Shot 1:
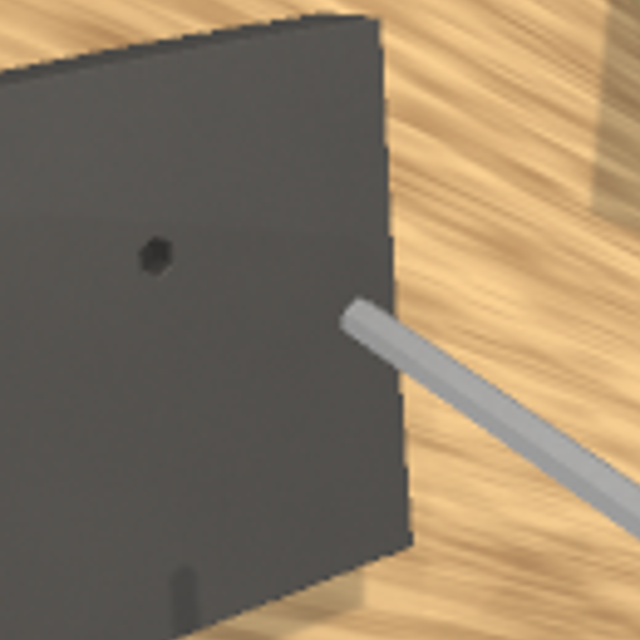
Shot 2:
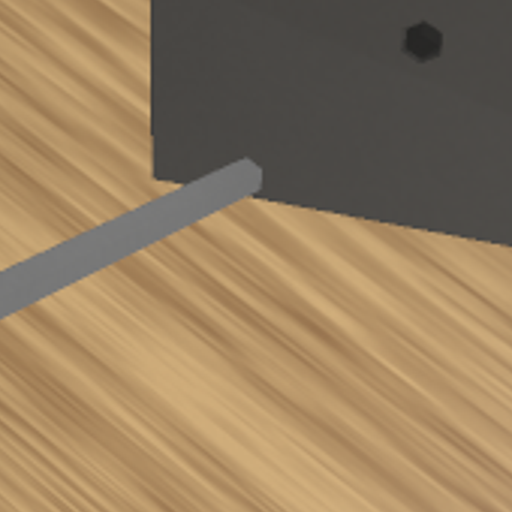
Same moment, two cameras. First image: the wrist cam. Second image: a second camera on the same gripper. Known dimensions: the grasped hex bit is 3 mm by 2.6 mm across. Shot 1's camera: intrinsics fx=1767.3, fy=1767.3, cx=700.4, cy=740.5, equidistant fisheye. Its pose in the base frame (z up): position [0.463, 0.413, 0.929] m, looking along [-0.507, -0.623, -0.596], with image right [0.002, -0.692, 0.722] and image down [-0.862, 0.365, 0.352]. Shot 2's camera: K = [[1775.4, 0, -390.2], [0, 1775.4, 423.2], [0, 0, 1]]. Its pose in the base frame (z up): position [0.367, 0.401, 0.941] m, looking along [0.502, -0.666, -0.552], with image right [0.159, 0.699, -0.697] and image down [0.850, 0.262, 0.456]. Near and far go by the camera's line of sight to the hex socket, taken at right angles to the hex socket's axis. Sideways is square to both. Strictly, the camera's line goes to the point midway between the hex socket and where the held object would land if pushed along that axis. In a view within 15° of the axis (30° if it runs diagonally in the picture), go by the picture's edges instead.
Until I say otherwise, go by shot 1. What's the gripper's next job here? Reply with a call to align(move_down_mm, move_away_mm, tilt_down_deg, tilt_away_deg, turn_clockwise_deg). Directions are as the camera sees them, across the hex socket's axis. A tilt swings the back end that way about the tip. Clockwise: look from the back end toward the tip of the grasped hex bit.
align(0.1, 0.1, -11, -2, 0)
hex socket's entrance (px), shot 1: (157, 257)
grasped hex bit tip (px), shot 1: (356, 315)
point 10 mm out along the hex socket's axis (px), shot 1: (216, 274)
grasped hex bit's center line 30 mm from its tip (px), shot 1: (613, 493)
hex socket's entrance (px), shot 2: (421, 41)
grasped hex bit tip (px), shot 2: (245, 176)
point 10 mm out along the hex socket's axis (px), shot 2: (367, 82)
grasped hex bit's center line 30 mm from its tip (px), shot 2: (46, 272)
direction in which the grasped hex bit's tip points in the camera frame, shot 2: [0.67, -0.30, 0.68]
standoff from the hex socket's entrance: 30.1 mm
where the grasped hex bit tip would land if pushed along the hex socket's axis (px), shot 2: (421, 43)
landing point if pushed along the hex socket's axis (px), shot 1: (157, 256)
